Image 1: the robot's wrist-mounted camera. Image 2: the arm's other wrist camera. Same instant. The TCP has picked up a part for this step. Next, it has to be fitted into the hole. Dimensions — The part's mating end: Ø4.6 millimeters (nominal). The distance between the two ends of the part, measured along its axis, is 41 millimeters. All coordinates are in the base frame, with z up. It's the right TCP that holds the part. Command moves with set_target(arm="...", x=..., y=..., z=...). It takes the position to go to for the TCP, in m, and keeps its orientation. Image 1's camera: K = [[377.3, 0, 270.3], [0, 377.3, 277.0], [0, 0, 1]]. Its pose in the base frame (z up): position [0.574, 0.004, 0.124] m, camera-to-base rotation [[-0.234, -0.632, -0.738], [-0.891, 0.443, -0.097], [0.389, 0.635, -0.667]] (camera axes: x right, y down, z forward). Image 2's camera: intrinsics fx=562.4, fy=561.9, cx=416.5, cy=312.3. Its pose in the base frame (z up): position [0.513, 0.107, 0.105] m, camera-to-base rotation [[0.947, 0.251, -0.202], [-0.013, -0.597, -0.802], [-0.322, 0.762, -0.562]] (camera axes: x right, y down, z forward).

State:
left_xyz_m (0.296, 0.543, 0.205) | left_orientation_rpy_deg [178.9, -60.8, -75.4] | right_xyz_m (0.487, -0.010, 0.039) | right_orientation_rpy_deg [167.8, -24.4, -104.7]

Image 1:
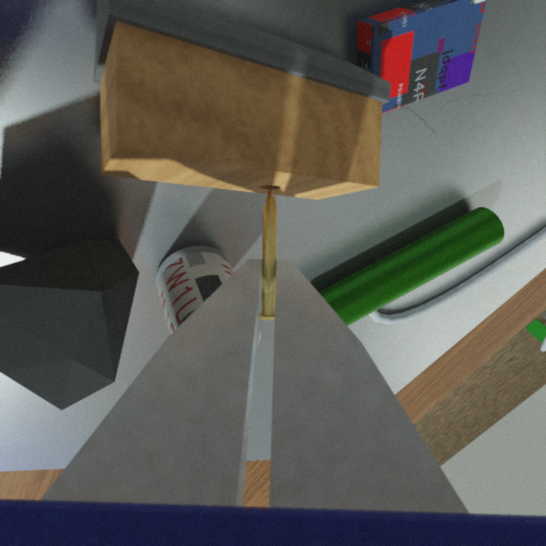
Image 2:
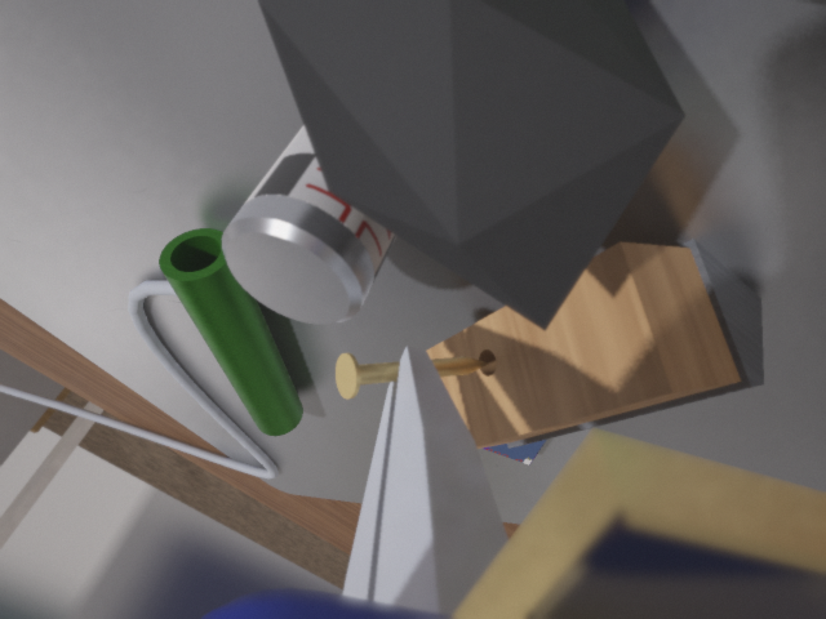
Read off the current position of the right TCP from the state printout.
(0.487, -0.010, 0.039)
